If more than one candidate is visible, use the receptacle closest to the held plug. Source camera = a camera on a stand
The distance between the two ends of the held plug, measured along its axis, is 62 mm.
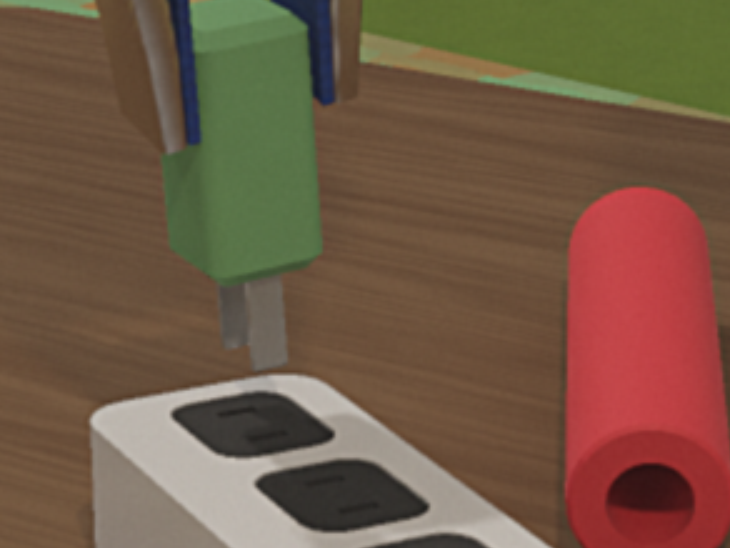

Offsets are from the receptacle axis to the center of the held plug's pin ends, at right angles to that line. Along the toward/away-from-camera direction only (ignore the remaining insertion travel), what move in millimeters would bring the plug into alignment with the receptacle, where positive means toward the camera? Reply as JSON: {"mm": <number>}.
{"mm": 7.0}

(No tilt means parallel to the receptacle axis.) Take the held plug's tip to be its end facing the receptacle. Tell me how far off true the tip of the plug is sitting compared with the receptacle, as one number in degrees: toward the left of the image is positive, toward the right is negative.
-3°

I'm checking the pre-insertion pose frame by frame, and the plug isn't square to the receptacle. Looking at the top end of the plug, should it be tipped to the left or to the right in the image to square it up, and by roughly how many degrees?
To the right, about 3°
